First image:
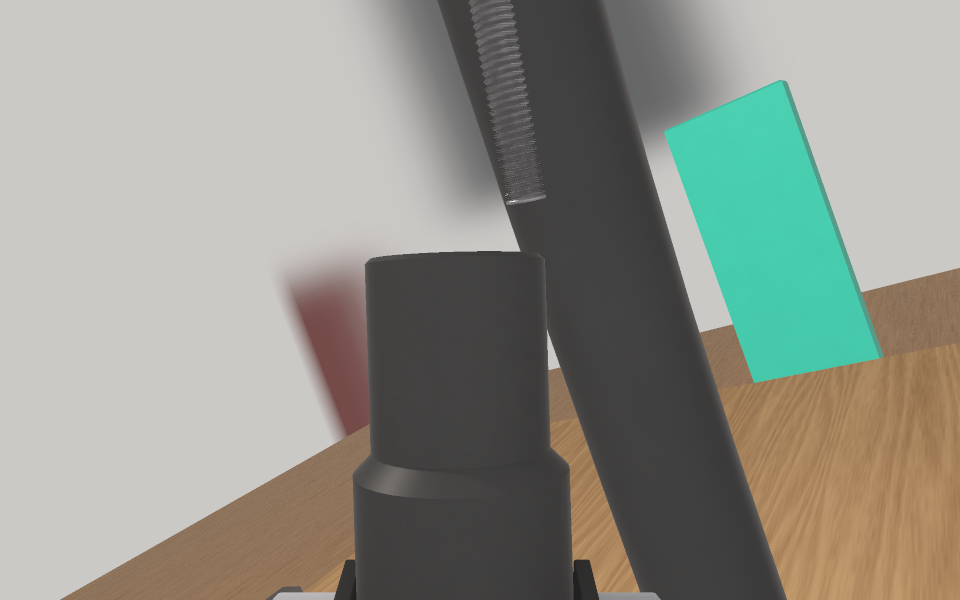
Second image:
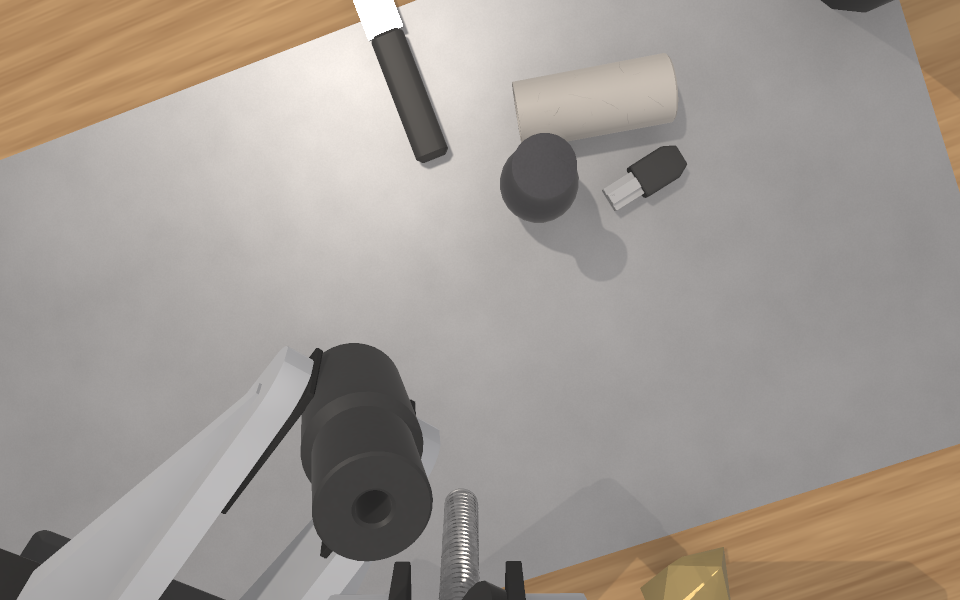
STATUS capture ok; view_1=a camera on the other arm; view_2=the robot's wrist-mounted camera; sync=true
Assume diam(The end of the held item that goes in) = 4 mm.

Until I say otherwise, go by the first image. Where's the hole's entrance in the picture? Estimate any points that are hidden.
[455, 257]
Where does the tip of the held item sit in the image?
[526, 201]
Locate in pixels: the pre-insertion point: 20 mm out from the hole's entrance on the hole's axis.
[447, 17]
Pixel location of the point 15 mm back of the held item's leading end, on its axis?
[496, 37]
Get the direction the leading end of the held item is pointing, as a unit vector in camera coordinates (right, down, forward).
[0.19, 0.97, 0.16]
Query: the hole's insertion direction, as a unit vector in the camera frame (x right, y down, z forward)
[0.03, 1.00, 0.00]
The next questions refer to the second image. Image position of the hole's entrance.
[373, 508]
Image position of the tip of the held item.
[461, 502]
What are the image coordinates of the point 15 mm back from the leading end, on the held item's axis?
[459, 585]
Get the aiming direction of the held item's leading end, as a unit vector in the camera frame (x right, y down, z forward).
[-0.01, -0.26, 0.97]
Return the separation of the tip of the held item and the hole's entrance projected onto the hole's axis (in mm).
6 mm
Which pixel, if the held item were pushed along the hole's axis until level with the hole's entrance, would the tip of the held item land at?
[452, 480]
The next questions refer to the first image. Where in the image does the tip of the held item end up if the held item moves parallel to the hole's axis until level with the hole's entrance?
[528, 260]
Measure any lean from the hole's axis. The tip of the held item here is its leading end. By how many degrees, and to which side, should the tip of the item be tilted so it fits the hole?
9° to the left
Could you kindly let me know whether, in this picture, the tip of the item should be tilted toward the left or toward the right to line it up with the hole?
The tip should be tilted toward the left.
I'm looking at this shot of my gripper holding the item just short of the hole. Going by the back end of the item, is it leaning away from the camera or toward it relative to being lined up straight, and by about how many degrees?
Toward the camera, 9°
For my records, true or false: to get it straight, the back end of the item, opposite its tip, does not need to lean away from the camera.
False
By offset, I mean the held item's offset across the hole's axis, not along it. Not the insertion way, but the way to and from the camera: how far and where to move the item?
8 mm closer to the camera
